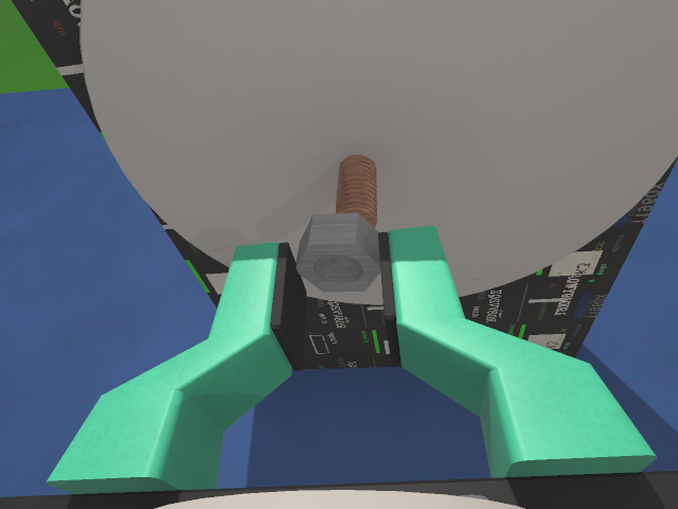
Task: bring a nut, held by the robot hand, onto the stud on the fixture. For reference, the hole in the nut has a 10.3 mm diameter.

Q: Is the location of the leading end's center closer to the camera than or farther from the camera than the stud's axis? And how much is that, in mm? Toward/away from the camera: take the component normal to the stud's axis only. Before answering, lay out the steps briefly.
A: Leading end at (341, 238), stud at (355, 223)
Gap along the axis ≈ 7.9 mm
Pushed straight on, it lands at (343, 211)
Its miss has a component of 10.8 px closer to the camera
Scale that way ≈ 3.0 px/mm
Offset = 10.8 / 3.0 = 3.6 mm
=> 3.6 mm closer

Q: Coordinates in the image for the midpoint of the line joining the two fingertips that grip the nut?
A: (339, 263)

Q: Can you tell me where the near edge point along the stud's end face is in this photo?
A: (356, 208)

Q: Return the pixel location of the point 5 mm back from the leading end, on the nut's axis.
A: (339, 256)

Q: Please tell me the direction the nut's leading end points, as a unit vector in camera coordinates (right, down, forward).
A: [0.09, -0.77, 0.63]

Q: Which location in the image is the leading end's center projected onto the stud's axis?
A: (355, 249)

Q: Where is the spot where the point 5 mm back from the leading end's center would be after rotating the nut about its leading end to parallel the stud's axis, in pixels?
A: (340, 256)
